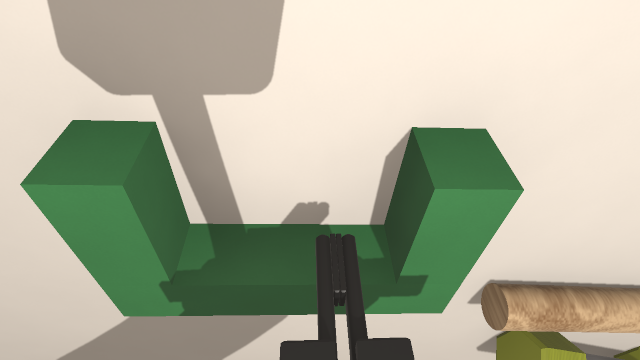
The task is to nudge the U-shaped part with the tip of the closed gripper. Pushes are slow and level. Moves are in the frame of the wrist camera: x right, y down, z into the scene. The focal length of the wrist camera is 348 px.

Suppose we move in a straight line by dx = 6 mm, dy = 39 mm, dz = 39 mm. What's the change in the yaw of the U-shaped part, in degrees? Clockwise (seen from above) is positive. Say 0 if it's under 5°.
15

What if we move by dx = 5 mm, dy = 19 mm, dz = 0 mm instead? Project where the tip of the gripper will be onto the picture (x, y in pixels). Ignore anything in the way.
(347, 289)

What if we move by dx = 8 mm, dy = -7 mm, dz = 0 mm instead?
(355, 223)

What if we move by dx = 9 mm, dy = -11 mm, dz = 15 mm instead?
(354, 209)

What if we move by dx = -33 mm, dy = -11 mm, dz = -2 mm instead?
(248, 214)

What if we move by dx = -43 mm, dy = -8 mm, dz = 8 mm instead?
(231, 218)

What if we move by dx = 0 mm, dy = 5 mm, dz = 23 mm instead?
(332, 243)

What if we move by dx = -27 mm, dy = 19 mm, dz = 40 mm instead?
(277, 264)
